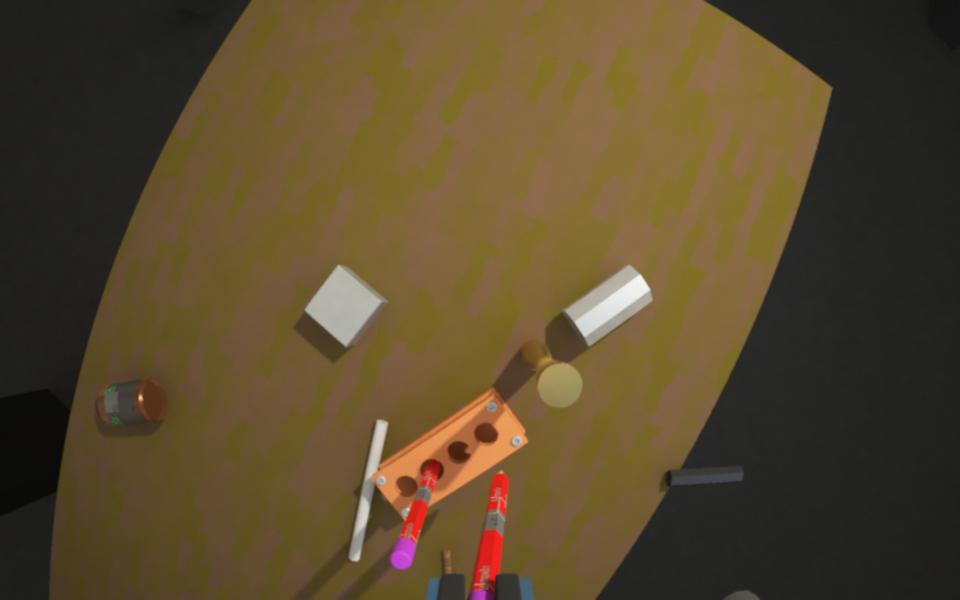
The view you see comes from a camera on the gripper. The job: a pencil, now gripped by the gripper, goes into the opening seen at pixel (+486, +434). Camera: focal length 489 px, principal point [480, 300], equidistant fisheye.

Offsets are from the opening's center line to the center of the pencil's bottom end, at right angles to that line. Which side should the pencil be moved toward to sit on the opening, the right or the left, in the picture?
left

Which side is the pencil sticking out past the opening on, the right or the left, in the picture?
right

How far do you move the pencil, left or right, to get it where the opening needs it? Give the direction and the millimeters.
9 mm left

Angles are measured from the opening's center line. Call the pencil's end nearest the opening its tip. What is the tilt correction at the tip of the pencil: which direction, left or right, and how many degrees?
Left, 3.9°

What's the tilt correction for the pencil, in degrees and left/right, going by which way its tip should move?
3.9° left

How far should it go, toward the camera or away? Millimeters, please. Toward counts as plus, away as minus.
+13 mm
